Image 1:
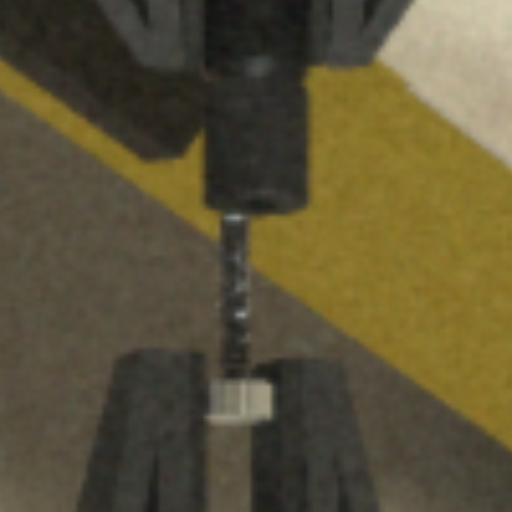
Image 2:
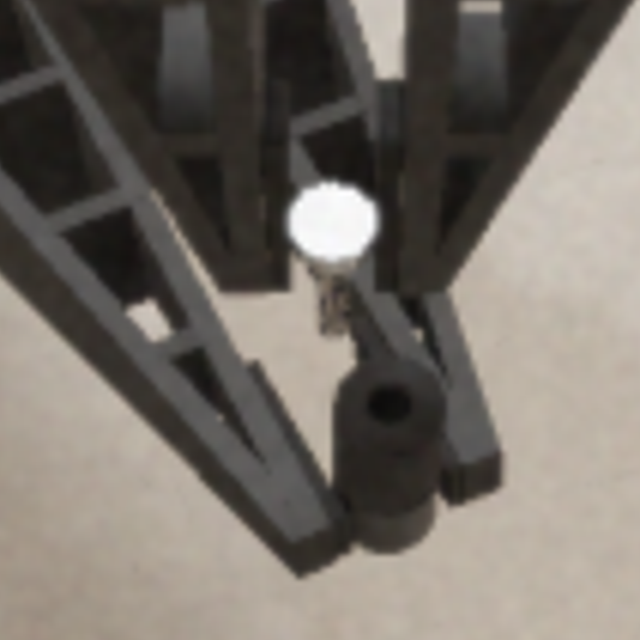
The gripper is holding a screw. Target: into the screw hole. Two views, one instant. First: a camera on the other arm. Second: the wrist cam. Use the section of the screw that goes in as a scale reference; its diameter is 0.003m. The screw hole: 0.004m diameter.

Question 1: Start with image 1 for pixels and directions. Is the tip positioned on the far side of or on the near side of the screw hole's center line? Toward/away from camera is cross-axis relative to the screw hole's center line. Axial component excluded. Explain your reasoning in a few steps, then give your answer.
Image 1: tip at (234,217), screw hole at (255,205)
Image 2: tip at (333,326), screw hole at (390,403)
Let g be the gap along the axis, d the offset away from image 1's camera, and s the offset to the right in image 1
s ≈ -2.0 mm
In image 1 it looks 1.0 mm out along the axis: 0.98 g + 0.21 d = 1.0
In image 2 it looks 6.7 mm out along the axis: 0.45 g - 0.78 d + 0.43 s = 6.7
Solving: g = 2.8 mm, d = -8.1 mm
=> Near side

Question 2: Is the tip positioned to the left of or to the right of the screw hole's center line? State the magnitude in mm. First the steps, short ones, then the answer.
Tip at (234,217), screw hole at (255,205)
Gap along the axis ≈ 2.8 mm
Pushed straight in, it lands at (234,187)
Its miss has a component of 21.4 px left
Scale that way ≈ 10.58 px/mm
Offset = 21.4 / 10.58 = 2.0 mm
=> Left, 2.0 mm

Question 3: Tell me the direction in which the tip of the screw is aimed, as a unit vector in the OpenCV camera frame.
[0.00, -0.94, 0.33]

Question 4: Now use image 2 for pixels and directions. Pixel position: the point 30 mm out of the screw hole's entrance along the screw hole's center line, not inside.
(399,228)

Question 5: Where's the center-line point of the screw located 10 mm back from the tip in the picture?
(332,270)

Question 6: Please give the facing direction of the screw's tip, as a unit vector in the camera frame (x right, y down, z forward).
[0.01, 0.55, 0.83]

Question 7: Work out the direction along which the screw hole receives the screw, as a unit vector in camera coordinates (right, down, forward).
[0.01, 0.55, 0.83]

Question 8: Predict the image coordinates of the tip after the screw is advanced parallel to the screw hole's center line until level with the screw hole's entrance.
(333,341)
